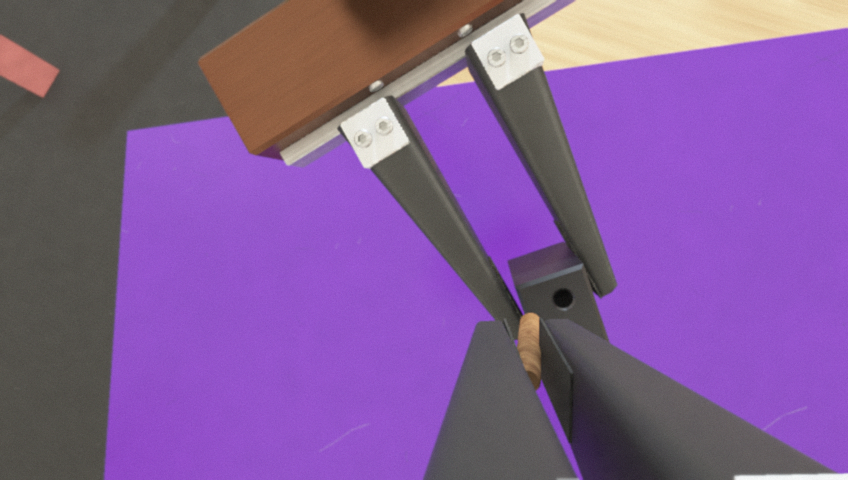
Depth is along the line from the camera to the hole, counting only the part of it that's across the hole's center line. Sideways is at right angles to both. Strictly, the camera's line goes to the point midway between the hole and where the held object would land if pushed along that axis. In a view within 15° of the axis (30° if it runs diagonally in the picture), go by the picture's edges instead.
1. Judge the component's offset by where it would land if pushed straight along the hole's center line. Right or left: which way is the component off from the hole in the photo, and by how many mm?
Left, 11.7 mm

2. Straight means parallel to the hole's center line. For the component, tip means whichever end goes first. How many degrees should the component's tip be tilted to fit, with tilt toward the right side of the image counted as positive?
-6°

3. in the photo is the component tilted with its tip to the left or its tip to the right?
right

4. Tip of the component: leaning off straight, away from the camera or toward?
Away

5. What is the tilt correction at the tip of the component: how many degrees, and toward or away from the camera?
4° toward the camera
